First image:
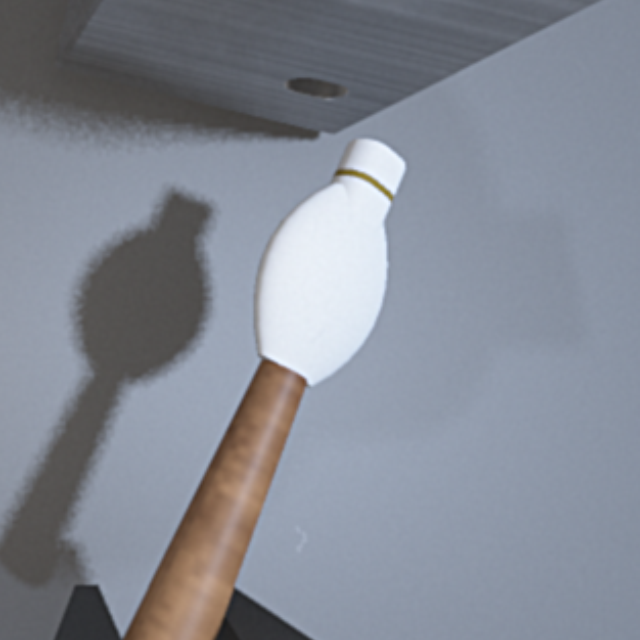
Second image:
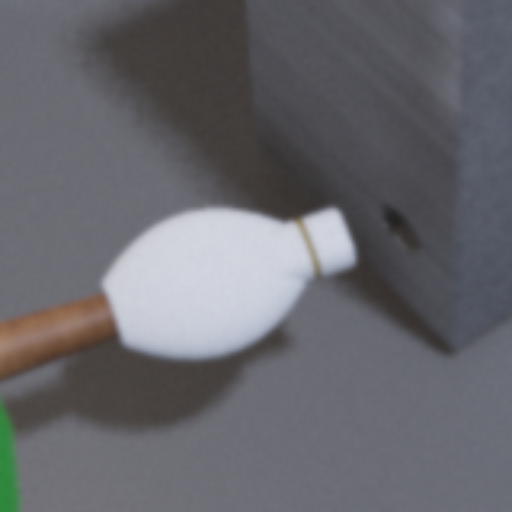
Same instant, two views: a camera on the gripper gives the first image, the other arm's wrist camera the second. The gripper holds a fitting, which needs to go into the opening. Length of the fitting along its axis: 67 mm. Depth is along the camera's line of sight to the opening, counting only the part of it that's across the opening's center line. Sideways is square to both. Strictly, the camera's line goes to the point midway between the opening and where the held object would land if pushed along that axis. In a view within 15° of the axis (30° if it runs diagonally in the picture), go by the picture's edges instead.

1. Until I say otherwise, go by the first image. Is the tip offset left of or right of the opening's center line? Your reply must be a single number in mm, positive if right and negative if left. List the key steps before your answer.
Tip at (376, 154), opening at (315, 88)
Gap along the axis ≈ 9.2 mm
Pushed straight in, it lands at (387, 67)
Its miss has a component of 68.0 px right
Scale that way ≈ 10.82 px/mm
Offset = 68.0 / 10.82 = 6.3 mm
So: 6.3
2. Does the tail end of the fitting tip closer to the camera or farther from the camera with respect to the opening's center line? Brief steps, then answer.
If it were straight, the fitting would be seen about 70° from end-on
It's seen about 64° from end-on
Its tail end leans 70 - 64 = 6° closer to the camera, so its tip points farther from the camera
So: closer
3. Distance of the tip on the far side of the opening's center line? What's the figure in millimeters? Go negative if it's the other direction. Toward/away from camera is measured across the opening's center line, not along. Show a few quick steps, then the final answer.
The first image: tip at (376, 154), opening at (315, 88)
The second image: tip at (343, 237), opening at (400, 229)
Let g be the gap along the axis, d the offset away from the first image's camera, and s the offset to the right in the first image
s ≈ 6.3 mm
In the first image it looks 6.0 mm out along the axis: 0.92 g + 0.4 d - 0.01 s = 6.0
In the second image it looks -2.2 mm across the axis (down is positive): 0.86 d + 0.5 s = -2.2
Solving: g = 9.3 mm, d = -6.2 mm
So: -6.2
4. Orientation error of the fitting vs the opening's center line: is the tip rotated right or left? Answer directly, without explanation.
right
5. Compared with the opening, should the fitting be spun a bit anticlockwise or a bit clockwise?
anticlockwise
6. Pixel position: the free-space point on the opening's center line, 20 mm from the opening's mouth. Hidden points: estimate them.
(291, 265)
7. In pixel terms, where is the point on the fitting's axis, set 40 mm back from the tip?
(211, 540)
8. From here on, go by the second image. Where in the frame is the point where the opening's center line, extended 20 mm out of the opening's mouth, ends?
(242, 326)
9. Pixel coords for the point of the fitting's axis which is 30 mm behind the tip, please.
(46, 336)
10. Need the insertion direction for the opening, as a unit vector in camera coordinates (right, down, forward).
[0.80, -0.47, 0.38]
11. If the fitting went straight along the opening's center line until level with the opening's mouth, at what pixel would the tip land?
(418, 192)
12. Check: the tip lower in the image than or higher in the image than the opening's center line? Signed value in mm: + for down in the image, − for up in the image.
-2.2
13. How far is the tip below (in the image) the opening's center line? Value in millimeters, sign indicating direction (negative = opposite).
-2.2
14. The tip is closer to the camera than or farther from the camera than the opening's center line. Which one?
closer
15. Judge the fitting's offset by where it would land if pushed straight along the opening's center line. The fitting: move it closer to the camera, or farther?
Farther
